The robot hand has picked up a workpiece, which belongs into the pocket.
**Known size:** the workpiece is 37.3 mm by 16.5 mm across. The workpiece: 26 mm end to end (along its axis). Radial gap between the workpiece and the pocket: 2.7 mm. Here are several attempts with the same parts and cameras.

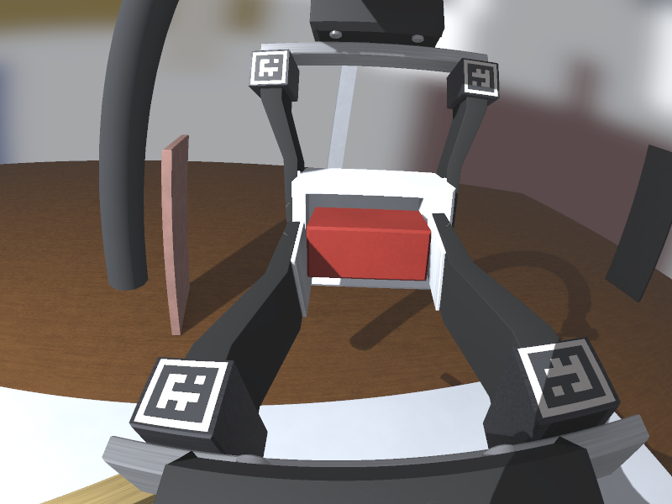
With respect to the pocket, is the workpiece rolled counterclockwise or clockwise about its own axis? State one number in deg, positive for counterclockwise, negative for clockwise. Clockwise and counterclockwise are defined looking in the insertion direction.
0
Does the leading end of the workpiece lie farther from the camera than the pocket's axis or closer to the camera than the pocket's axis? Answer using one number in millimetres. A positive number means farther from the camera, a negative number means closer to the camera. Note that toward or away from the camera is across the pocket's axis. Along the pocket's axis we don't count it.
2.1
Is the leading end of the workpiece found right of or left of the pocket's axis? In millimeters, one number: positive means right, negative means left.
0.9
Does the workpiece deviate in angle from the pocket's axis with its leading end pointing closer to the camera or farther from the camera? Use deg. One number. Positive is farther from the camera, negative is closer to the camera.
0
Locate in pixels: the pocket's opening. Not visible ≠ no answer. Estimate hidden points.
[363, 224]
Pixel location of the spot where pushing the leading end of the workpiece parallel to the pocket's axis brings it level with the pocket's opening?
[366, 229]

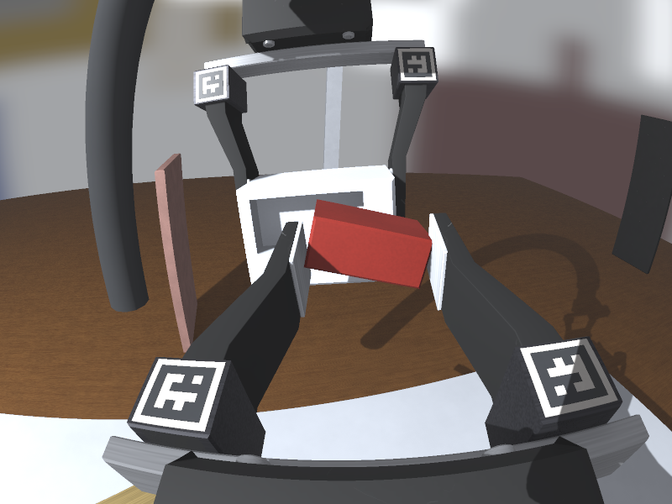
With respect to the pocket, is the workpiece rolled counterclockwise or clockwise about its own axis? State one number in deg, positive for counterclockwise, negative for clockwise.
-17
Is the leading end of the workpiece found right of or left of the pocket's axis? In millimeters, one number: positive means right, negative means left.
20.5
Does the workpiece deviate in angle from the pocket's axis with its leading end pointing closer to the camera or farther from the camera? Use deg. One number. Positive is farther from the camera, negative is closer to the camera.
1
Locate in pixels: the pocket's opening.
[307, 223]
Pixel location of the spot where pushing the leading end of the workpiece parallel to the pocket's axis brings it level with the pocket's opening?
[362, 228]

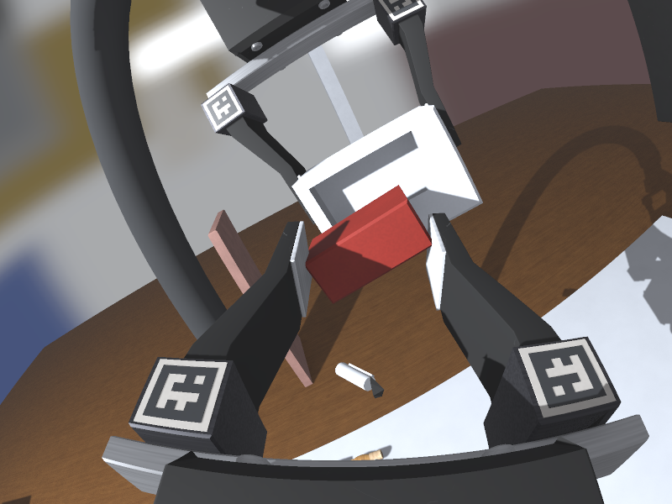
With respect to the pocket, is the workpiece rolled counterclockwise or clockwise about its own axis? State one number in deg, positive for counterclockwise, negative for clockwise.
3
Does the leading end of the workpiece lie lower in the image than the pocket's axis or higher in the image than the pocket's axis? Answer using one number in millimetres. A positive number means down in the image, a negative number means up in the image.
16.0
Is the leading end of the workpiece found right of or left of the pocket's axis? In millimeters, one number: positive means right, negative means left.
-2.2
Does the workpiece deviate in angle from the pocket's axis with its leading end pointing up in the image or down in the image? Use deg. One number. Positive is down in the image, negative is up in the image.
1
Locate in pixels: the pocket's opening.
[374, 185]
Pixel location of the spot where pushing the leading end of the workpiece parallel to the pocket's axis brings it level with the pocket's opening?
[367, 227]

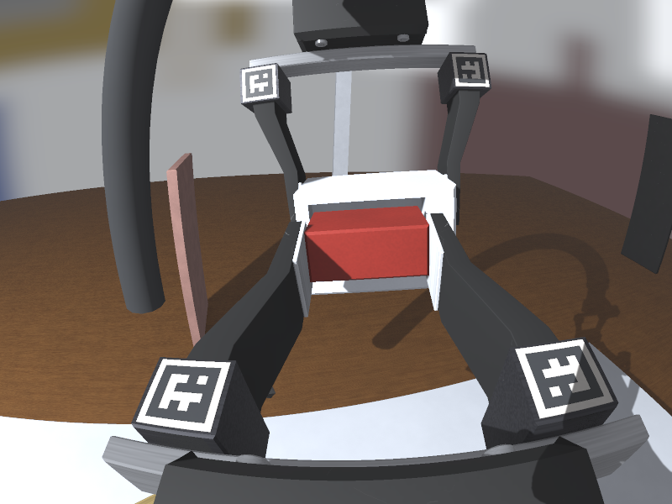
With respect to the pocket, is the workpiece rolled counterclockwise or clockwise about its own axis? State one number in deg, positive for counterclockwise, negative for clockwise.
0
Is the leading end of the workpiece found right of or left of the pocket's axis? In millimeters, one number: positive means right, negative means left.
-0.5
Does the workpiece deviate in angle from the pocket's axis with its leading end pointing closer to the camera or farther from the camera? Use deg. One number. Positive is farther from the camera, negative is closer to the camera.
0
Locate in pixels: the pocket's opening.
[368, 229]
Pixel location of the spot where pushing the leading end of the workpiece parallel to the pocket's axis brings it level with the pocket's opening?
[367, 229]

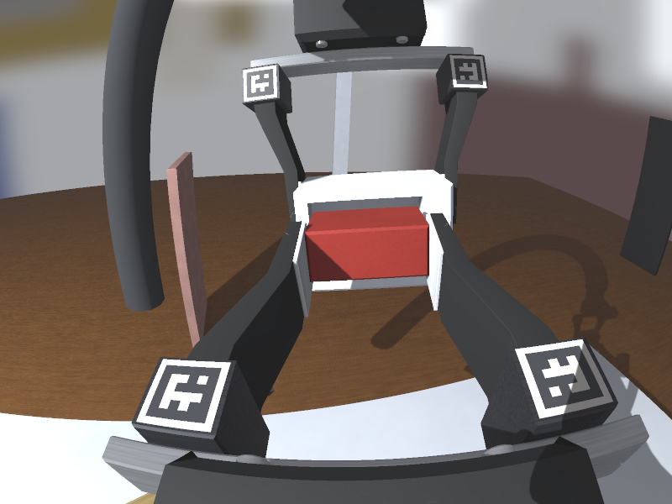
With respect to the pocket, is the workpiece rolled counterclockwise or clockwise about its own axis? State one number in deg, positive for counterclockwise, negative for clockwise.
0
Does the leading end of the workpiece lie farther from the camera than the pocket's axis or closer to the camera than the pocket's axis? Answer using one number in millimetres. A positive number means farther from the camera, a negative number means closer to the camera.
0.0
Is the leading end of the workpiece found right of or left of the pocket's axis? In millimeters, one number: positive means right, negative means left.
0.0
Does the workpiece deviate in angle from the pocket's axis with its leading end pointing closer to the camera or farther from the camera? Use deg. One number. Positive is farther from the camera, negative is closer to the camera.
0
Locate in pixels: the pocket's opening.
[366, 227]
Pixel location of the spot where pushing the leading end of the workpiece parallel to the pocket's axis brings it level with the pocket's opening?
[366, 227]

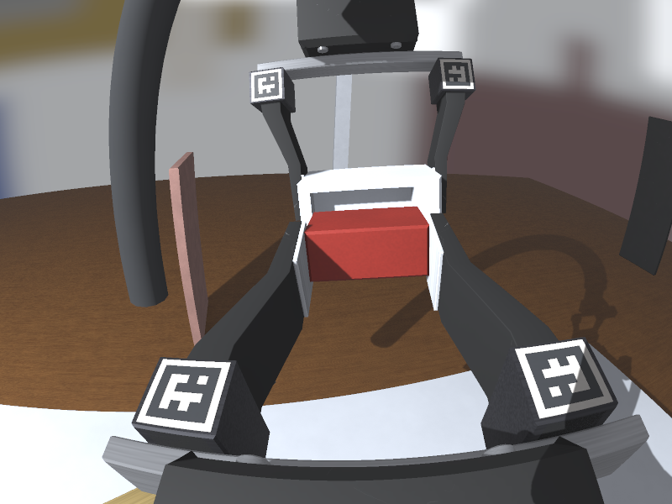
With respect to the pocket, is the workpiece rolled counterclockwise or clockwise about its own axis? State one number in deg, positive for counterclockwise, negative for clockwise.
0
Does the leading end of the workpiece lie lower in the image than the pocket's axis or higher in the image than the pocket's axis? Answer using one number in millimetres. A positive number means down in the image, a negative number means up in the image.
0.8
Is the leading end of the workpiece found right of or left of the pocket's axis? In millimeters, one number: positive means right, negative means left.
1.1
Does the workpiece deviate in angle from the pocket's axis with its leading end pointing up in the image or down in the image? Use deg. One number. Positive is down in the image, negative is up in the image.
0
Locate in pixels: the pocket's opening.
[363, 215]
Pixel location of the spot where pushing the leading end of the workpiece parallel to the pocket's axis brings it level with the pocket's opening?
[366, 217]

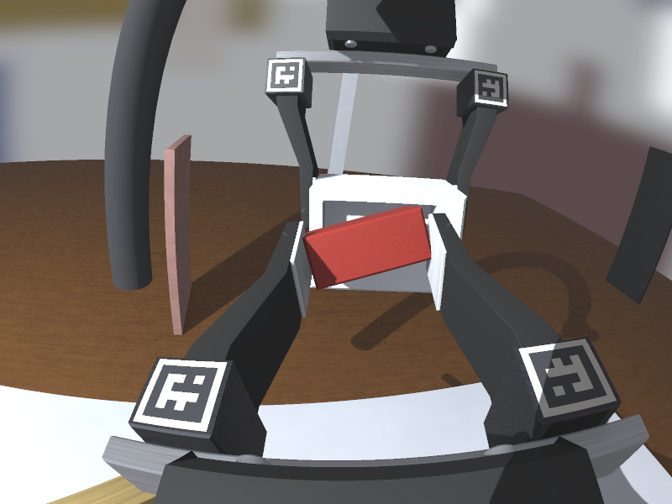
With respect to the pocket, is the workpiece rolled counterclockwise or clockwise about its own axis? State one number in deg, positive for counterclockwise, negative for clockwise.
16
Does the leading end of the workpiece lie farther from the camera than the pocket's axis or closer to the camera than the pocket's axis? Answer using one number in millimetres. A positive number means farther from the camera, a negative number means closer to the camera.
1.7
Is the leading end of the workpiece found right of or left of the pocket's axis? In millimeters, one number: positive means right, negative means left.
-6.4
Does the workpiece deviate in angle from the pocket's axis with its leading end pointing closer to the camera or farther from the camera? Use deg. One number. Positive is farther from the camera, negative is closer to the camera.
12
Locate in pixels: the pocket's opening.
[378, 230]
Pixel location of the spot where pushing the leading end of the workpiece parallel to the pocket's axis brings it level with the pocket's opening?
[362, 236]

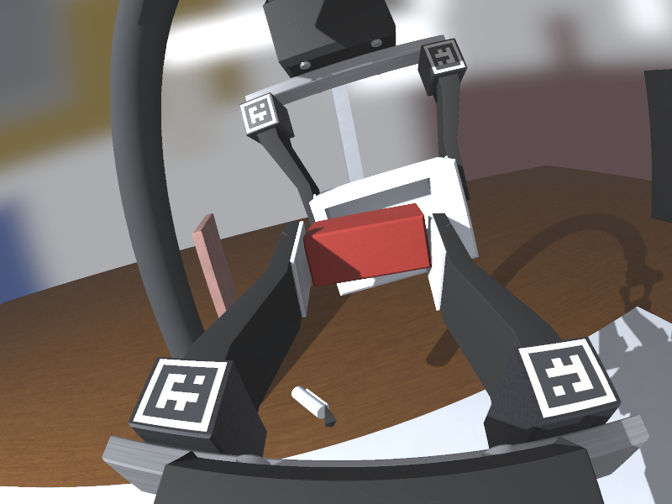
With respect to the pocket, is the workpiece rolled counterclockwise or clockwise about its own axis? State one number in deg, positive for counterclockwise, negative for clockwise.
-6
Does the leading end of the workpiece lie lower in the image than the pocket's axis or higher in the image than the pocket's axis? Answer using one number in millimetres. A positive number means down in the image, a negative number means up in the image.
3.7
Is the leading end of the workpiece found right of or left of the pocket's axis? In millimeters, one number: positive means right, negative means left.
-6.0
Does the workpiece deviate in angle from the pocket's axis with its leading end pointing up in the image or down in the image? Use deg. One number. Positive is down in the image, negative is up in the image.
0
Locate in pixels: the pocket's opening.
[385, 219]
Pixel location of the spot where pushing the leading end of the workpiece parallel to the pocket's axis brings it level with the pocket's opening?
[369, 228]
